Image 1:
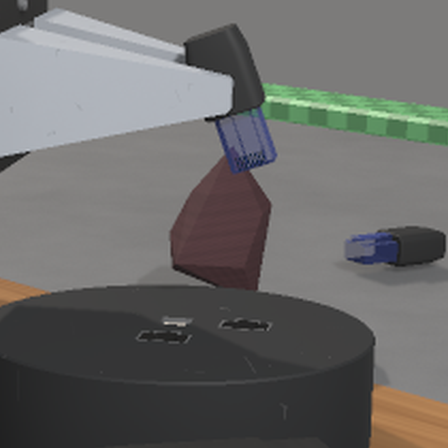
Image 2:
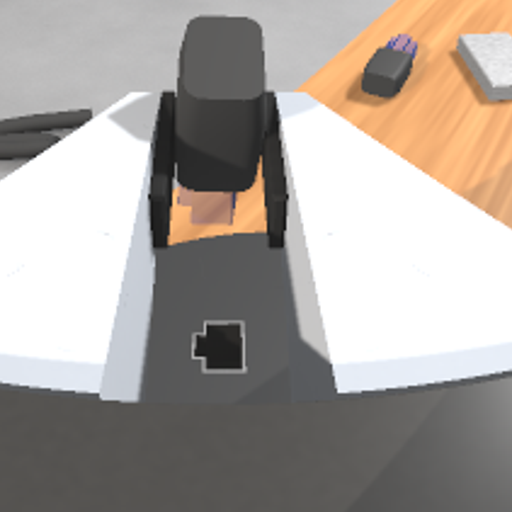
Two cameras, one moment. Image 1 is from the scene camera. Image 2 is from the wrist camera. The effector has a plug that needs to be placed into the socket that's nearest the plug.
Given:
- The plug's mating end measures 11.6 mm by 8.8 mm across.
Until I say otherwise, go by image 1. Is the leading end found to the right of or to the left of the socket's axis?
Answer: Right
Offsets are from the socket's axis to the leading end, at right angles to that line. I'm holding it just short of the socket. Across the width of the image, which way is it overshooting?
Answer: To the right.
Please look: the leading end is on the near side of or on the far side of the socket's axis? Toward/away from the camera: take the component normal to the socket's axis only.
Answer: Far side
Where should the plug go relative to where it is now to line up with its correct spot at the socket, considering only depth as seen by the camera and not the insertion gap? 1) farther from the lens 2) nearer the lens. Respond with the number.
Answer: 2
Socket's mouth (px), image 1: [245, 325]
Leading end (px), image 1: [255, 165]
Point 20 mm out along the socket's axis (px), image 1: [247, 251]
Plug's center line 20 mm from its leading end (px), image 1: [230, 93]
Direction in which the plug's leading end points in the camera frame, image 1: [0.32, 0.91, 0.25]
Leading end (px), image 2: [211, 194]
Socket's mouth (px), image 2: [224, 346]
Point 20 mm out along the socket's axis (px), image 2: [224, 285]
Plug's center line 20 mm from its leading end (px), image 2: [217, 128]
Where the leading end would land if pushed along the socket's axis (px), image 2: [213, 342]
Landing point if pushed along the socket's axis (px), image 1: [250, 323]
